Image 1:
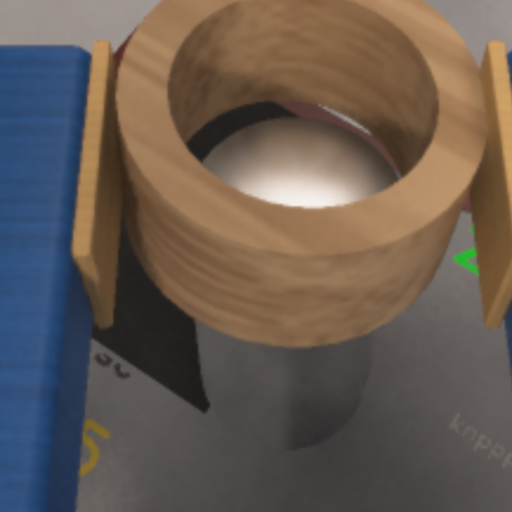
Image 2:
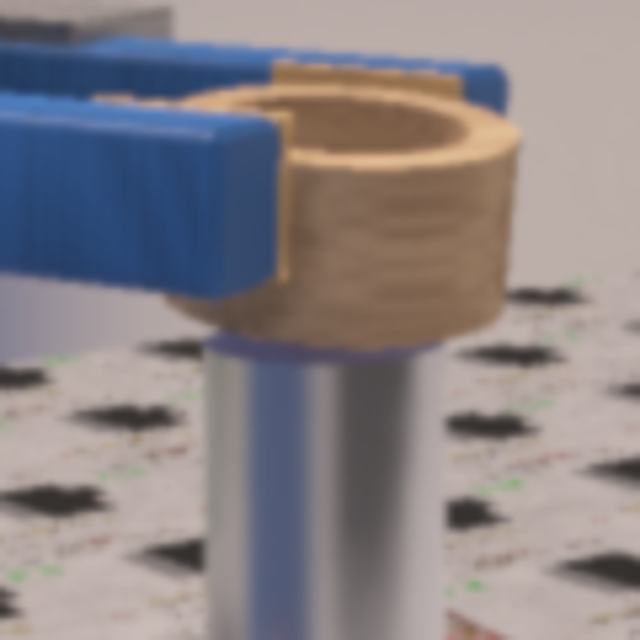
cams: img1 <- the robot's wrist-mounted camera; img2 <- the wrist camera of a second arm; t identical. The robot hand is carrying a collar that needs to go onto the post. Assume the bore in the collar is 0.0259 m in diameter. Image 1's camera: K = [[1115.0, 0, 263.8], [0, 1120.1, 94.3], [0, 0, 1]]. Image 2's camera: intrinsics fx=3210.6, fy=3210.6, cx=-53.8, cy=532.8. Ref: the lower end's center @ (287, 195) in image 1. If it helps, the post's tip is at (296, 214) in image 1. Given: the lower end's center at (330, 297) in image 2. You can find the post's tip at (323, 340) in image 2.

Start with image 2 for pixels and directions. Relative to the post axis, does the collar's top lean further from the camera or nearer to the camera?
Nearer

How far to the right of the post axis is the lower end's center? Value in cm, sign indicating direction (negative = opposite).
0.07

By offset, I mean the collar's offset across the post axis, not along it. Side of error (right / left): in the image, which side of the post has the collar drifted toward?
Right

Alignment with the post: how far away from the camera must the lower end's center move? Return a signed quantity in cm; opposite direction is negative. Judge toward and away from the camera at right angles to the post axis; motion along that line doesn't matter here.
-0.09
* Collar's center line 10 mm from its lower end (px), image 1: (296, 141)
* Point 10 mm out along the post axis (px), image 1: (300, 172)
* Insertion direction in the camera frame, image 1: [-0.01, 0.53, 0.85]
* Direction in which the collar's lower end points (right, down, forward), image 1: [-0.07, 0.61, 0.79]
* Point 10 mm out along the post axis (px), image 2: (323, 244)
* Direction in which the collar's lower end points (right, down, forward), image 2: [-0.02, 0.94, 0.35]
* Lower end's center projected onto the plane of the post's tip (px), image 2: (330, 338)
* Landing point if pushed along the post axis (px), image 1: (286, 212)
